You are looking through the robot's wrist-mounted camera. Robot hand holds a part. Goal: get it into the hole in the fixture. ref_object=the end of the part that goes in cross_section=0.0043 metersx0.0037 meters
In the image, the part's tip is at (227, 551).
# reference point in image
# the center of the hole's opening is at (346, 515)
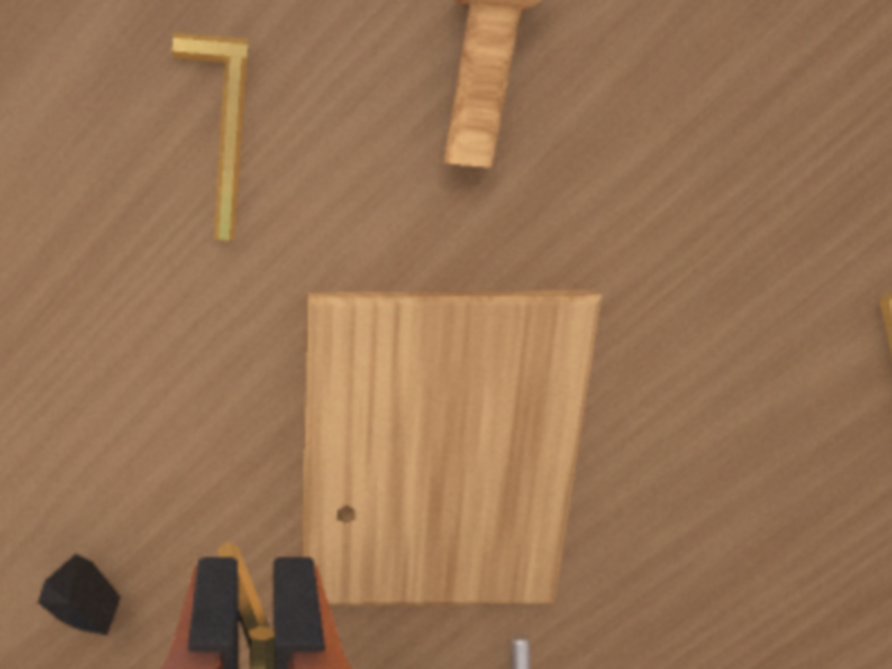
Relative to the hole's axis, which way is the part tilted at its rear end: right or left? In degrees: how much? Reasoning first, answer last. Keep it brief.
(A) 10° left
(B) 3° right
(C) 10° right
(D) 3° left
Leading end at (227, 551)
30 mm back along its center line: (256, 630)
If it were straight, that would be at (222, 632)
The difference has a component of 33.5 px right
At about 6.34 px/mm, that's 33.5 / 6.34 = 5.3 mm
Its rear end leans asin(5.3 / 30) = 10° that way, so its leading end points left
Answer: C

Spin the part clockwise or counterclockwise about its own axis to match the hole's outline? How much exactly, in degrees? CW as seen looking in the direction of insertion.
Hard to tell from this view: probably between 27° clockwise and 4° counterclockwise. I'd look again from closer, or from another side.

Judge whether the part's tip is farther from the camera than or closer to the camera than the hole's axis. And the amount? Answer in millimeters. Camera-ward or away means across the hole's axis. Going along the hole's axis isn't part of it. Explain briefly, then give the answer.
Leading end at (227, 551), hole at (346, 515)
Gap along the axis ≈ 43.8 mm
Pushed straight in, it lands at (232, 470)
Its miss has a component of 55.7 px closer to the camera
Scale that way ≈ 4.07 px/mm
Offset = 55.7 / 4.07 = 13.7 mm
Answer: Closer, 13.7 mm
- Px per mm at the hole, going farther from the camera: 4.0
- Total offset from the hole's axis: 28.5 mm
